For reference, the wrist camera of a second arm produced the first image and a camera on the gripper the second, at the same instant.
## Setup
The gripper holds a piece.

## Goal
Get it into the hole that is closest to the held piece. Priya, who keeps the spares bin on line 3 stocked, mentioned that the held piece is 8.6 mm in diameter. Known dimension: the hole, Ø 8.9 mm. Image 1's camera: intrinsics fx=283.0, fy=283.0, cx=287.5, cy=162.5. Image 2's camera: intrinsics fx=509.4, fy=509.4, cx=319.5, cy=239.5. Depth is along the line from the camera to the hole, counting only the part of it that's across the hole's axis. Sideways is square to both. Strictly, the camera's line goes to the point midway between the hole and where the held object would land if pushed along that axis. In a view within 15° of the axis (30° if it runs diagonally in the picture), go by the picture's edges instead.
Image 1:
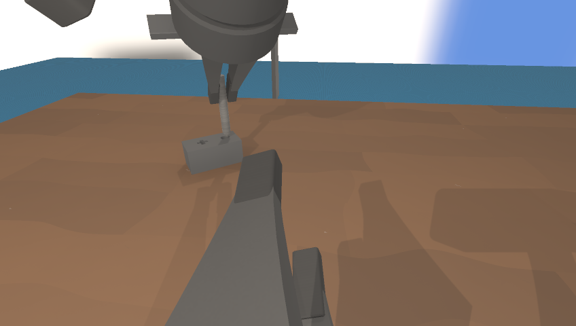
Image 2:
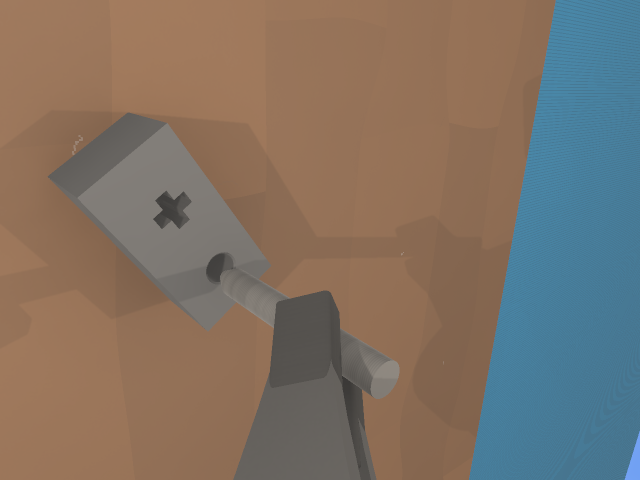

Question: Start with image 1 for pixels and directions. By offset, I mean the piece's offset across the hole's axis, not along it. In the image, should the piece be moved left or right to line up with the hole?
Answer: Left
